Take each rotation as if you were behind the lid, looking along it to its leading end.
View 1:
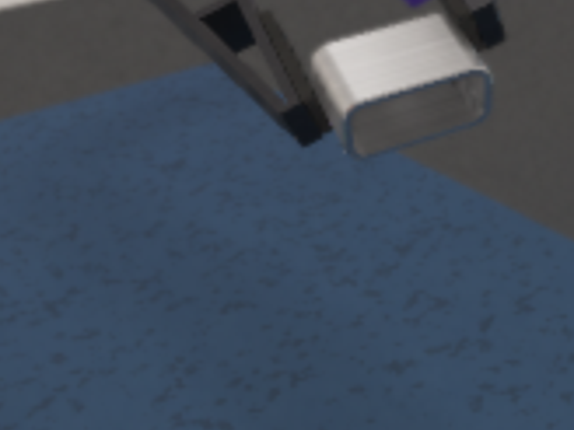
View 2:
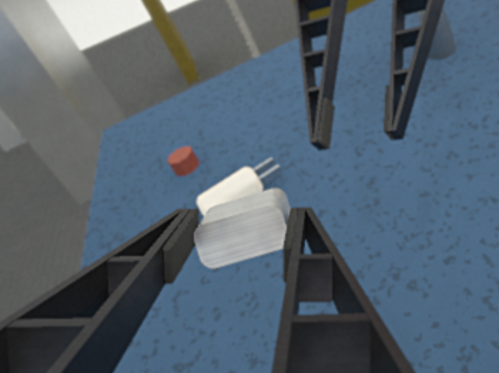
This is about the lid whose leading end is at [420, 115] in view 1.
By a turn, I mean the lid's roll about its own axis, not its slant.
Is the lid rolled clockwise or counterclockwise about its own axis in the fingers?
Counterclockwise
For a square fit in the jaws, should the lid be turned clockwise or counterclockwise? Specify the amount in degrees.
Clockwise, 16 degrees
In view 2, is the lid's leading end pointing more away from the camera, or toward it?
Away
